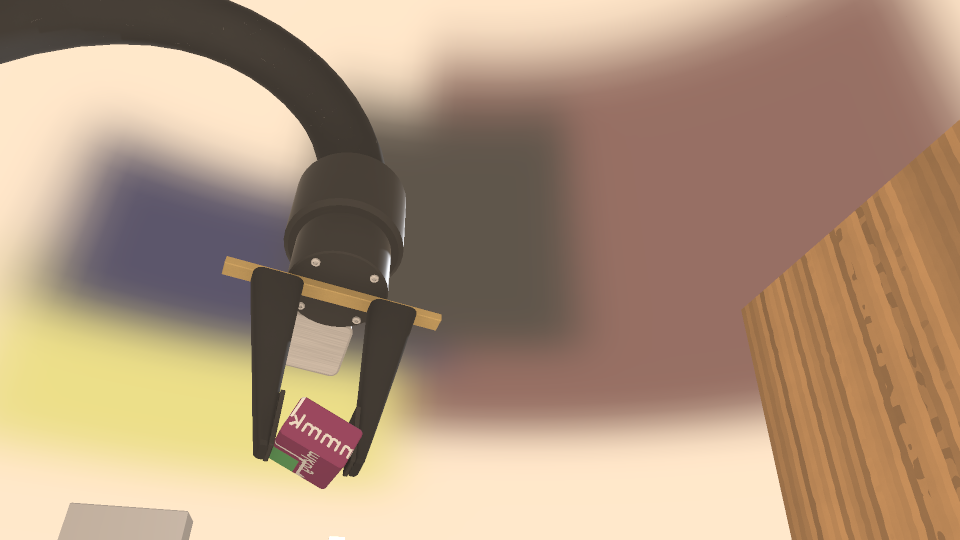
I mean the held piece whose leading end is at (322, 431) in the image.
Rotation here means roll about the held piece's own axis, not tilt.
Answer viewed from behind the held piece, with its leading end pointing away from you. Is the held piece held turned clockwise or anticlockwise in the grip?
Anticlockwise
